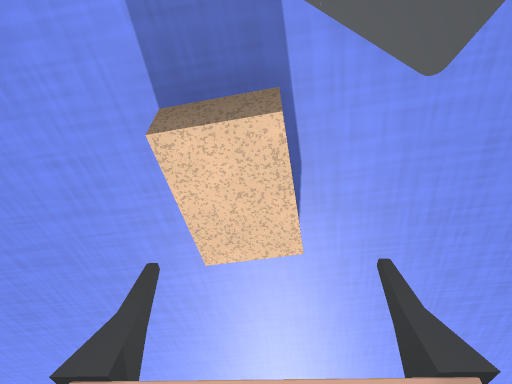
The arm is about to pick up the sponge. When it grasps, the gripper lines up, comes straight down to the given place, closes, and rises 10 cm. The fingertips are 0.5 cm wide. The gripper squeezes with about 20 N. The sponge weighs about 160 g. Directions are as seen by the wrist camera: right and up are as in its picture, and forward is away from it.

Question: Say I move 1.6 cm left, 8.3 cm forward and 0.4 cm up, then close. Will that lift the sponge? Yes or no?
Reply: Yes

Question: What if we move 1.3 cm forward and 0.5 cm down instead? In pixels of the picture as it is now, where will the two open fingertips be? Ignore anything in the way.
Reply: (166, 271) and (367, 267)

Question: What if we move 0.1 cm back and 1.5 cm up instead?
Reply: (157, 232) and (378, 227)

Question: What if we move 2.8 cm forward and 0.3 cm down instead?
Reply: (174, 260) and (357, 256)

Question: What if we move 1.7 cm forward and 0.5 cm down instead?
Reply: (169, 267) and (364, 264)
